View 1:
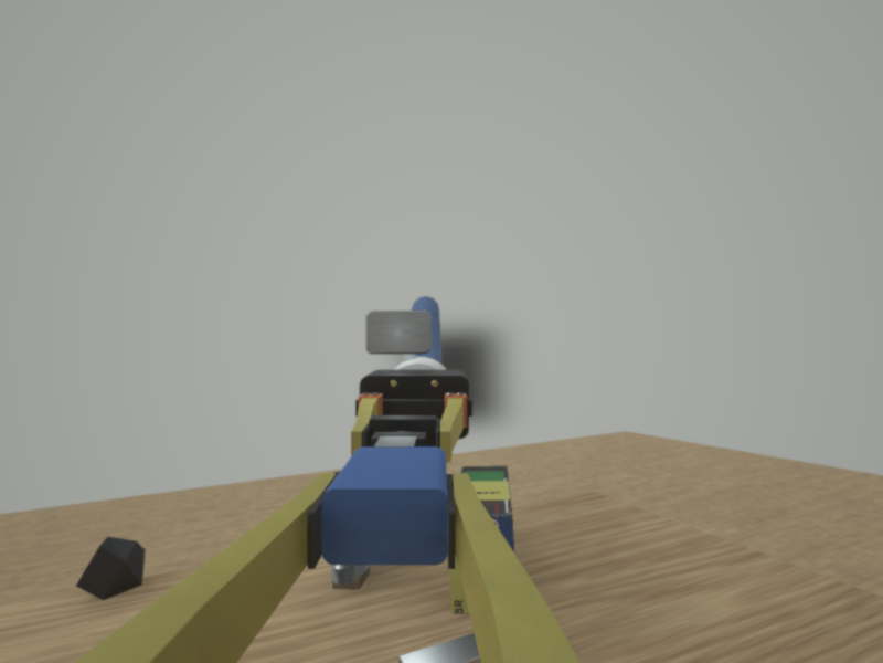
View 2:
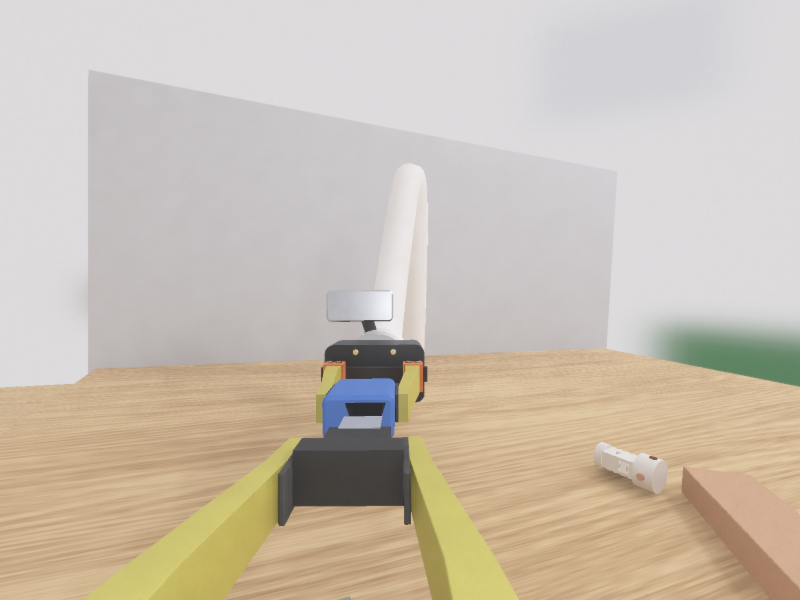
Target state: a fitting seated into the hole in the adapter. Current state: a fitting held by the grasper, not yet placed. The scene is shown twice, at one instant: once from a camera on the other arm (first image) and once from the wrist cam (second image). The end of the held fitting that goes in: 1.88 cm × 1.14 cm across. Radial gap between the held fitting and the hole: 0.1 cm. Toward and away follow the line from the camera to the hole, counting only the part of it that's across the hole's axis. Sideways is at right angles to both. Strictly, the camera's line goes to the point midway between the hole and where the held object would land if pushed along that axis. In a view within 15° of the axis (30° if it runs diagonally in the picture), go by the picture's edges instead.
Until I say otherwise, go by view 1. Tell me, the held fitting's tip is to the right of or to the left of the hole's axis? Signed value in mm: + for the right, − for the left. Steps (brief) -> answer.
Tip at [394, 457], hole at [390, 470]
Gap along the axis ≈ 20.3 mm
Pushed straight in, it lands at [389, 471]
Its miss has a component of 1.3 px to the left
Scale that way ≈ 2.32 px/mm
Offset = 1.3 / 2.32 = 0.6 mm
=> -0.6
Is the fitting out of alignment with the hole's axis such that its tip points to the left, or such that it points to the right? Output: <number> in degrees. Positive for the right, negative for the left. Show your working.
Tip at [394, 457]
50 mm back along its center line: [403, 434]
If it were straight, that would be at [403, 433]
The difference has a component of 0.4 px to the right
At about 1.7 px/mm, that's 0.4 / 1.7 = 0.2 mm
Its tail end leans asin(0.2 / 50) = 0° that way
=> 0
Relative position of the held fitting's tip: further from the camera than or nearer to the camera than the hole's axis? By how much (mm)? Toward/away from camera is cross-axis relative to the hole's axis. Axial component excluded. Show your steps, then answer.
View 1: tip at [394, 457], hole at [390, 470]
View 2: tip at [363, 427], hole at [365, 415]
Let g be the gap along the axis, d the offset away from view 1's camera, and s the offset to the right in view 1
s ≈ -0.5 mm
In view 1 it looks 5.8 mm out along the axis: 0.31 g - 0.95 d = 5.8
In view 2 it looks 5.6 mm out along the axis: 0.27 g + 0.76 d + 0.59 s = 5.6
Solving: g = 20.3 mm, d = 0.5 mm
=> further, 0.5 mm
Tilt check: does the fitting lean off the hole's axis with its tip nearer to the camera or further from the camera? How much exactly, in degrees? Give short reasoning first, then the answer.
Tip at [394, 457]
50 mm back along its center line: [403, 434]
If it were straight, that would be at [403, 433]
The difference has a component of 0.3 px further from the camera
At about 1.71 px/mm, that's 0.3 / 1.71 = 0.2 mm
Its tail end leans asin(0.2 / 50) = 0° that way
=> 0°
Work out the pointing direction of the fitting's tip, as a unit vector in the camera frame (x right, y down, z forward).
[0.00, 0.00, -1.00]
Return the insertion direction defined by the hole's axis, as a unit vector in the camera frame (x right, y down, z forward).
[0.00, 0.00, -1.00]
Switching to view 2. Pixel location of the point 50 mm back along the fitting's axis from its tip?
[351, 468]
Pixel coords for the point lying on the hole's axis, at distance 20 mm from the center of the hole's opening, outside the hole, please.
[361, 426]
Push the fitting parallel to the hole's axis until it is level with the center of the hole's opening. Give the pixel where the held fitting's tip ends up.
[366, 416]
